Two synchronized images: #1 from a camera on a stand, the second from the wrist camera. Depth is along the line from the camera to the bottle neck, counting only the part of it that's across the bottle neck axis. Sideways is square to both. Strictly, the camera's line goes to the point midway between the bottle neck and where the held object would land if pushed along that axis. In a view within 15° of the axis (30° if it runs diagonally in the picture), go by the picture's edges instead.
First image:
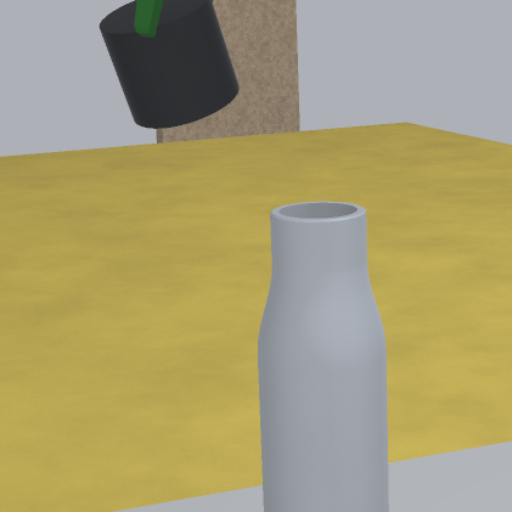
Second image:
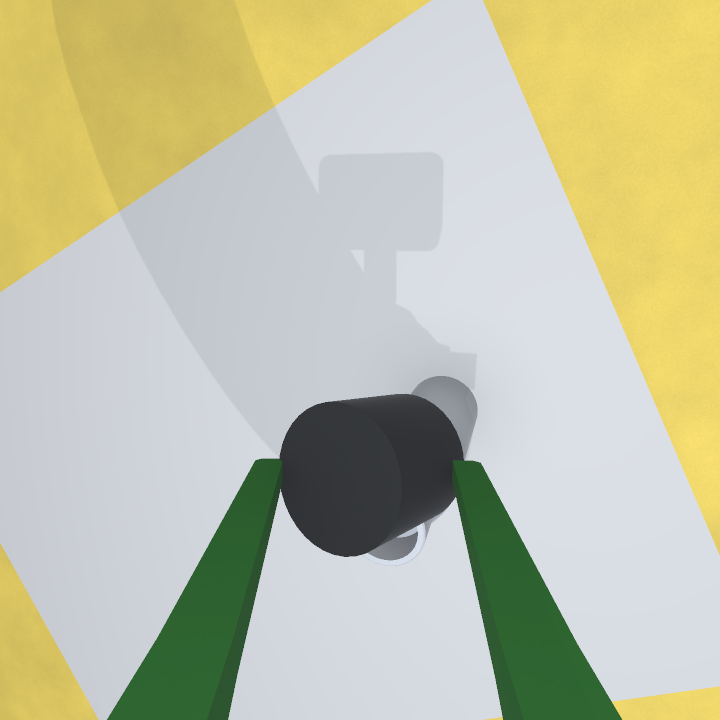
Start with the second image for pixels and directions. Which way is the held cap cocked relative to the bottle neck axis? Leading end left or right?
Right
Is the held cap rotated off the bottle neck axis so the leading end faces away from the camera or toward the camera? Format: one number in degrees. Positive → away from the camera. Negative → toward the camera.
+3
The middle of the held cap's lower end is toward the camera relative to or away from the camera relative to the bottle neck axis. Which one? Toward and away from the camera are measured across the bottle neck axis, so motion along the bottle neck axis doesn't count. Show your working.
The second image: leading end at [405, 457], bottle neck at [384, 529]
The first image: leading end at [186, 103], bottle neck at [318, 210]
Let g be the gap along the axis, d the offset away from the second image's camera, and s the offset to the right in the second image
s ≈ -3.7 mm
In the second image it looks -17.4 mm out along the axis: 0.56 g + 0.83 d + 0.02 s = -17.4
In the first image it looks 31.0 mm out along the axis: 0.98 g - 0.1 d + 0.17 s = 31.0
Solving: g = 28.2 mm, d = -39.9 mm
Answer: Toward
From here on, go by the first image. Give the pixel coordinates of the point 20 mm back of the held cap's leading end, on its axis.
[163, 37]
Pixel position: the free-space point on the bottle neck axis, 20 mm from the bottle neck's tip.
[316, 137]
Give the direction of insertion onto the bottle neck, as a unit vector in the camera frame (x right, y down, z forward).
[0.02, 0.98, 0.21]
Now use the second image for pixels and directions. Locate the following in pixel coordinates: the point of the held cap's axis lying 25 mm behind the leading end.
[344, 475]
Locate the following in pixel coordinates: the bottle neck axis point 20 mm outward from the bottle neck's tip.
[366, 566]
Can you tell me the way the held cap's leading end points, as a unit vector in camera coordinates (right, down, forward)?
[0.57, -0.01, 0.82]
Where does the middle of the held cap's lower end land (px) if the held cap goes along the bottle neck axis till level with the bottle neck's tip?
[426, 418]
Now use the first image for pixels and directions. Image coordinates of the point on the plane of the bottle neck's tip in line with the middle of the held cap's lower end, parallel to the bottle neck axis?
[191, 201]
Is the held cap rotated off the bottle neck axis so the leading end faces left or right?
Right
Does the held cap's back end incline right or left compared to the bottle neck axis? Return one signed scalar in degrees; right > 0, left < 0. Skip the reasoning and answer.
-14
